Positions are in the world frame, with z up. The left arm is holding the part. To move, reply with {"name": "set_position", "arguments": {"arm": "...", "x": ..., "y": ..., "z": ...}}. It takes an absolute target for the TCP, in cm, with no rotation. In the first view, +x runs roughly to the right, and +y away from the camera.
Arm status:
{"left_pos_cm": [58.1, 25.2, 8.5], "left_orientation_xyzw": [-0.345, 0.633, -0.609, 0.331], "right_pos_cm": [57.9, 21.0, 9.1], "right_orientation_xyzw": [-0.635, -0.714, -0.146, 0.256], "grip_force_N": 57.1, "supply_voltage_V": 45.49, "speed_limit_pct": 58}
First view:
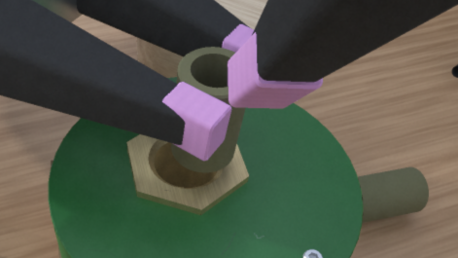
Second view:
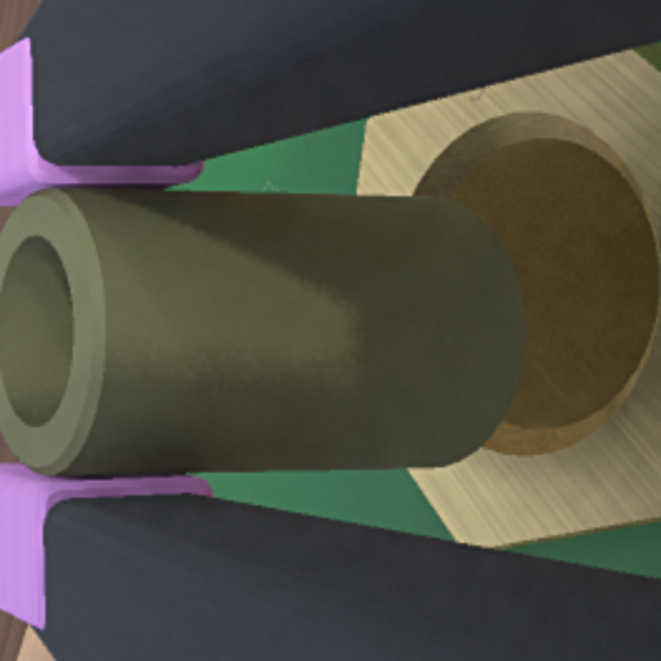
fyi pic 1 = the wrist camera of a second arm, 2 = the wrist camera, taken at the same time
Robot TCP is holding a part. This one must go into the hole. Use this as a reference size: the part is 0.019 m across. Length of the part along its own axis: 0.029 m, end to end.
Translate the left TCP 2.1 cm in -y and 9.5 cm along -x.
{"name": "set_position", "arguments": {"arm": "left", "x": 48.6, "y": 23.1, "z": 8.5}}
